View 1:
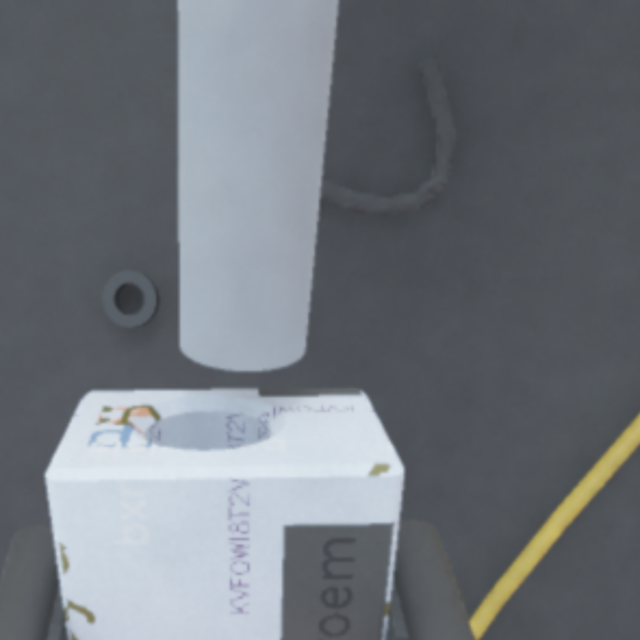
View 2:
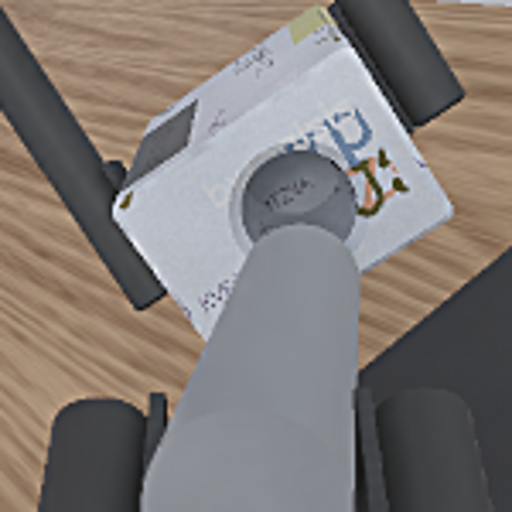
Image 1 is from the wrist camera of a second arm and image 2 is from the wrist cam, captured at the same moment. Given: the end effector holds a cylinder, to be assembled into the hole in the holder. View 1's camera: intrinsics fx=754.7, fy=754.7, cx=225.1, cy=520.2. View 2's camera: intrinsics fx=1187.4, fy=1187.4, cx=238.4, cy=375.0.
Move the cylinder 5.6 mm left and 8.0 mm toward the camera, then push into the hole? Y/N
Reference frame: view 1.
No. Swing the cylinder's rear end 2 degrees left and 7 degrees away from the camera, pivoting on its tip. Then make that move, and slide it straight in.

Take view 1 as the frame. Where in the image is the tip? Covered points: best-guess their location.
(242, 345)

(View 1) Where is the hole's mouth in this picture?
(207, 420)

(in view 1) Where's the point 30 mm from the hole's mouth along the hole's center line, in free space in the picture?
(202, 211)

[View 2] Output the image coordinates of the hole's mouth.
(299, 211)

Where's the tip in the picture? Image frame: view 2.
(300, 283)

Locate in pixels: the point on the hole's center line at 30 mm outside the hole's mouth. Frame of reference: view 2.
(308, 262)

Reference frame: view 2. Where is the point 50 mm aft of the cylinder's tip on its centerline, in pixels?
(278, 376)

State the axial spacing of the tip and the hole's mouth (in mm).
9.4 mm

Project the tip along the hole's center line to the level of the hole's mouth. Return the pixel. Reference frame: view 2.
(297, 266)

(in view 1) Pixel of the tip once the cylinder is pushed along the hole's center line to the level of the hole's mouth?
(242, 402)

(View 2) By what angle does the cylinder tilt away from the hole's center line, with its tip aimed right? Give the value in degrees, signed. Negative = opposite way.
+5

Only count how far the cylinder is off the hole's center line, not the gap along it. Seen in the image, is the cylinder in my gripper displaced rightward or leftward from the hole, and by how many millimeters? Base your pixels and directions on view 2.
Leftward, 1.8 mm

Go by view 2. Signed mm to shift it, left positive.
-1.8 mm
